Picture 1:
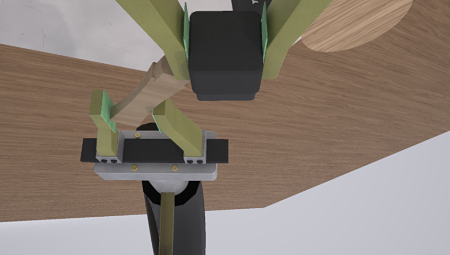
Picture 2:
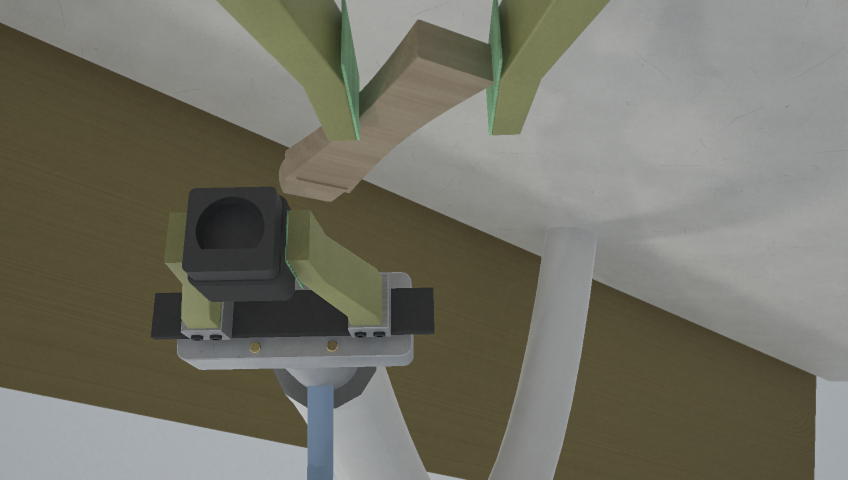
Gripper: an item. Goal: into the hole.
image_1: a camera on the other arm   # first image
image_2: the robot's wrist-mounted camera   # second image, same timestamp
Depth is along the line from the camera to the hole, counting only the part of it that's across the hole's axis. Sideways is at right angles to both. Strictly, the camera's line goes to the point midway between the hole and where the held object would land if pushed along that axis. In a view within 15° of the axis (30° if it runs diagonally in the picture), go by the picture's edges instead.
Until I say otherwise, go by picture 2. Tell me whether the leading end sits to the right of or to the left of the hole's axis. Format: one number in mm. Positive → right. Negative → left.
27
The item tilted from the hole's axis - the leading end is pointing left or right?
Left
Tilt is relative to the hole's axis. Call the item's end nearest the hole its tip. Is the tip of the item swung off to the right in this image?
No.
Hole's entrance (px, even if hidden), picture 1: (225, 74)
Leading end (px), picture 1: (177, 68)
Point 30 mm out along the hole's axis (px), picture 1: (225, 100)
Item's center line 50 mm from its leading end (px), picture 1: (140, 102)
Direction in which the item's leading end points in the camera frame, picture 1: [0.54, -0.30, -0.78]
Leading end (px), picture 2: (307, 181)
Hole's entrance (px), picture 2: (230, 228)
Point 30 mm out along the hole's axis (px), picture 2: (201, 189)
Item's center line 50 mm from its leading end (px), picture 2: (390, 109)
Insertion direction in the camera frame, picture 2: [0.02, 0.34, 0.94]
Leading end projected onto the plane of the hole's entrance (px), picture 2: (312, 196)
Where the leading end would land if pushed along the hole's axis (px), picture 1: (174, 56)
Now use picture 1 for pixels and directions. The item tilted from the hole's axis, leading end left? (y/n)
No
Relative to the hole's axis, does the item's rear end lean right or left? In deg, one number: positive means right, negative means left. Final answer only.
-33
